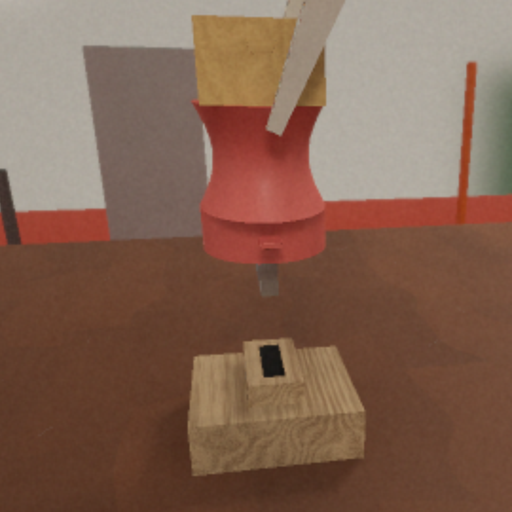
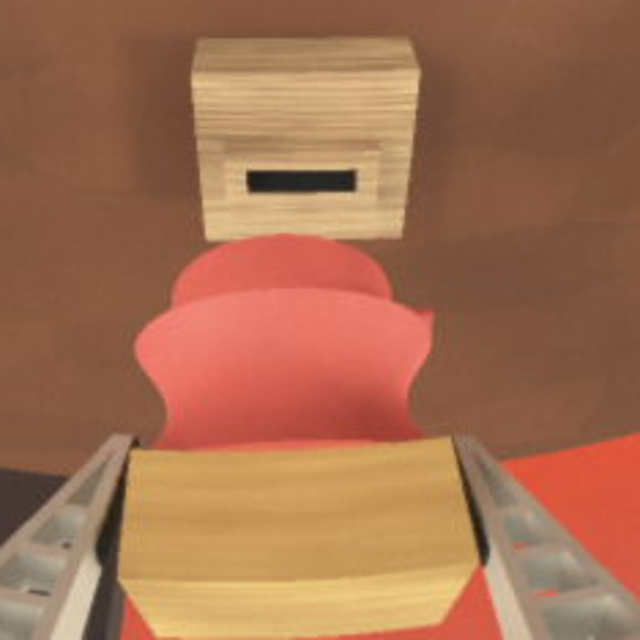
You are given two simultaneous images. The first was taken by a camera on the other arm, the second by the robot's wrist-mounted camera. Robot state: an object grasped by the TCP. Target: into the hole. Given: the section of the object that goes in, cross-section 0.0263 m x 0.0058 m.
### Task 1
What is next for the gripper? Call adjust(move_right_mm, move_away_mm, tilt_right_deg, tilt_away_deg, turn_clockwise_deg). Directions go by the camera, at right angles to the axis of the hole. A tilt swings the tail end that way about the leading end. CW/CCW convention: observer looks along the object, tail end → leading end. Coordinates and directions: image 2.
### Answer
adjust(5.9, 0.2, -2, 0, 0)

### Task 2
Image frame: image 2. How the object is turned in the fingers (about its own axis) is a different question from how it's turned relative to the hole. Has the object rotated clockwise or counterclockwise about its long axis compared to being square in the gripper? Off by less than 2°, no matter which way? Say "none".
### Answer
none
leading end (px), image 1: (267, 284)
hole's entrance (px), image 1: (271, 360)
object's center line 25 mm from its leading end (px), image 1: (263, 212)
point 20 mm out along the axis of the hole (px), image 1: (268, 307)
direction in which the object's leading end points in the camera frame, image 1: [-0.02, 0.91, 0.41]
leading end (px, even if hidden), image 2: (279, 255)
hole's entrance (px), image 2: (301, 182)
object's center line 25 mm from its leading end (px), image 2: (283, 342)
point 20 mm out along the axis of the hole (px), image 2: (304, 236)
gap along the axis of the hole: 26.3 mm
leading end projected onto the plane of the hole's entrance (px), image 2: (278, 182)
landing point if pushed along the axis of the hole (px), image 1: (270, 353)

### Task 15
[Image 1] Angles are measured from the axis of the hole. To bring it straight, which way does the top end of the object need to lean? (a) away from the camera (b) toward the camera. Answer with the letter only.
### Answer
a

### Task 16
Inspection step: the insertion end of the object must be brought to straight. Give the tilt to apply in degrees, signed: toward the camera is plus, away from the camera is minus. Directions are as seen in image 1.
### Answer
2°
